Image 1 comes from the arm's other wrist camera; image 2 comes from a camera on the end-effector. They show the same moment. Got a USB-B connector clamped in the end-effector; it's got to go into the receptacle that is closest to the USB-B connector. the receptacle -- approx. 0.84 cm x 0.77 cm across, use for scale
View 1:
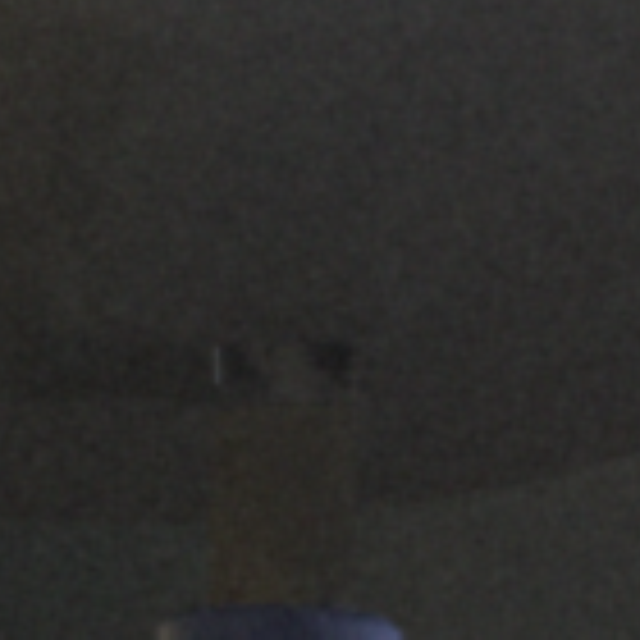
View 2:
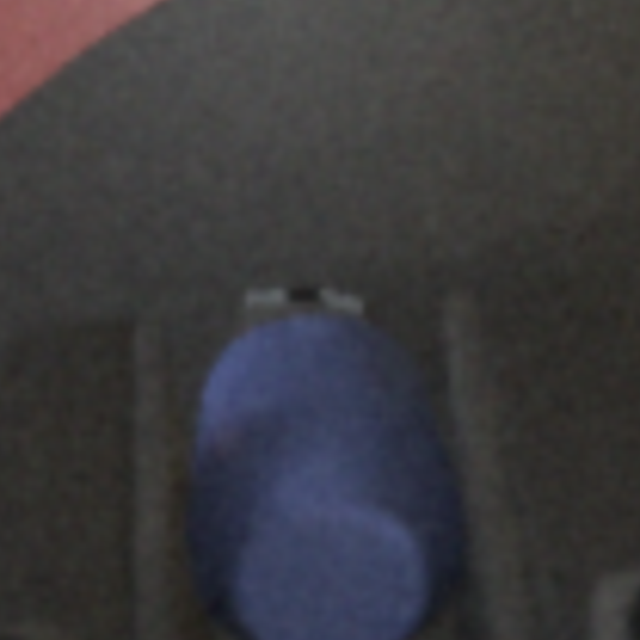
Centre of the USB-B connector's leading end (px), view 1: (284, 429)
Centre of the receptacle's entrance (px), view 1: (286, 373)
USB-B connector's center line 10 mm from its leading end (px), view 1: (280, 595)
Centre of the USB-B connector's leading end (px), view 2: (311, 365)
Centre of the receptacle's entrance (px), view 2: (309, 354)
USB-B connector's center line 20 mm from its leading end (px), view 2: (318, 443)
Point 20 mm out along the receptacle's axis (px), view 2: (317, 427)
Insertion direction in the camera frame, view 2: [-0.02, -0.03, 1.00]
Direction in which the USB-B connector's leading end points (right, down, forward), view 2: [-0.02, -0.03, 1.00]
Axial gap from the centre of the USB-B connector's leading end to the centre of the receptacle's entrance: 3.6 mm
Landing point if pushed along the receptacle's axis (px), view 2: (309, 353)
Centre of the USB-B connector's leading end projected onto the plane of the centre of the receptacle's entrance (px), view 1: (286, 373)
